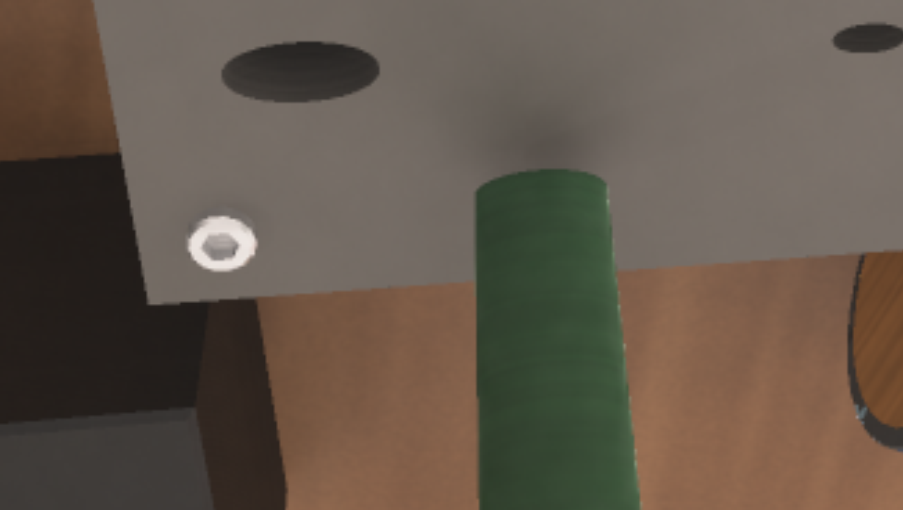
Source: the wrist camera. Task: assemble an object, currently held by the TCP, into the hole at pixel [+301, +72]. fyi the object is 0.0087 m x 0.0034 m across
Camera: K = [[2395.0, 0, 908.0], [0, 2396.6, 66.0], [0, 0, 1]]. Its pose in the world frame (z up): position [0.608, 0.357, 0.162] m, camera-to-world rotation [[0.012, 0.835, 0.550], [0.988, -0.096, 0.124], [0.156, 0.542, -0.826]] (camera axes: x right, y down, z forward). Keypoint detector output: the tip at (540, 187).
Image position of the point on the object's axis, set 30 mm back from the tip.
(557, 469)
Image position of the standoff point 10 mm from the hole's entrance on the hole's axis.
(292, 161)
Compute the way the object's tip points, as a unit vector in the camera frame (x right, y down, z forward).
[-0.16, -0.48, 0.86]
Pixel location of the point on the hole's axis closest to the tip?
(298, 93)
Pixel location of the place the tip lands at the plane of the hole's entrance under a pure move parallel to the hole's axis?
(539, 166)
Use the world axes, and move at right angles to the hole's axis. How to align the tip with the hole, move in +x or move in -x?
-x
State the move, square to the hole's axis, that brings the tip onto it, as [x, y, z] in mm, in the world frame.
[-9.2, -14.4, 0.0]
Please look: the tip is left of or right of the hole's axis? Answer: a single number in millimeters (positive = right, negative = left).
15.5
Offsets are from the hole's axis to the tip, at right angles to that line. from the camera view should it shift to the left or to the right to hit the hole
to the left
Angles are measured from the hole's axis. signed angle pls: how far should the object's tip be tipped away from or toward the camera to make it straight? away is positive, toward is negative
-4.2°
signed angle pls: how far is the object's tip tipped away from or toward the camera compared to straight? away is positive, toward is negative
+4.2°
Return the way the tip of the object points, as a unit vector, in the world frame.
[0.07, -0.01, -1.00]
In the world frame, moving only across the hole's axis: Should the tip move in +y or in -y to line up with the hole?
-y
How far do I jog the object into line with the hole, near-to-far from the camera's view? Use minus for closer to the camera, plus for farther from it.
-7.2 mm
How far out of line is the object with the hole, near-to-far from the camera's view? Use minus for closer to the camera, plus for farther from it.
+7.2 mm
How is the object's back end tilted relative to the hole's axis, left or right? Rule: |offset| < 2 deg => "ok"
ok
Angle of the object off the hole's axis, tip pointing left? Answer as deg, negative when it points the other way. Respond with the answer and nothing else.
-0.1
